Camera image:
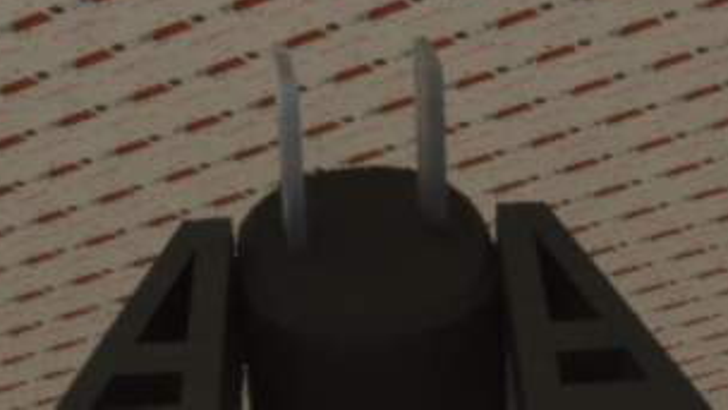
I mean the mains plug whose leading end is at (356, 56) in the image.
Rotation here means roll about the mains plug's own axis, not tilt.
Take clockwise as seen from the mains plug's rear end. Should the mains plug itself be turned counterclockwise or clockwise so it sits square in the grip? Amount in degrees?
counterclockwise, 8°
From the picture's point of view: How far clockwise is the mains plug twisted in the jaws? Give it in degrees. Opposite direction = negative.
-8
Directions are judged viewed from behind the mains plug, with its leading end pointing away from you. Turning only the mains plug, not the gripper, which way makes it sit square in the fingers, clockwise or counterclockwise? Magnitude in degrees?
counterclockwise, 8°
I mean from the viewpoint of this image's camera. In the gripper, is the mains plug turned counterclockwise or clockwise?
counterclockwise
